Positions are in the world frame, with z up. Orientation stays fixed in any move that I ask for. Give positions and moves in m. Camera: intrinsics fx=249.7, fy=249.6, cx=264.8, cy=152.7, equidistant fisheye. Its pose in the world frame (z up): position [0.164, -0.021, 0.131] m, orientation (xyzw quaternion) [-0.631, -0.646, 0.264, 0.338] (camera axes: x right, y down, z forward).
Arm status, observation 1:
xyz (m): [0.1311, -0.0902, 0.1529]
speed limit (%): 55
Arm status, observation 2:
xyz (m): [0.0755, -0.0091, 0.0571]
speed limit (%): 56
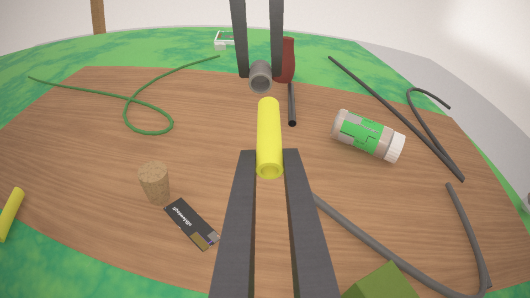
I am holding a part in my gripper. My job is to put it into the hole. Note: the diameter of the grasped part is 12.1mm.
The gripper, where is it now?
[0.0755, -0.0091, 0.0571]
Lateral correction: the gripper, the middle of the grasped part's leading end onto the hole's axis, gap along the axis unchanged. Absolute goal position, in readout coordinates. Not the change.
[0.0754, -0.0137, 0.0565]
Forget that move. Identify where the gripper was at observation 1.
[0.1311, -0.0902, 0.1529]
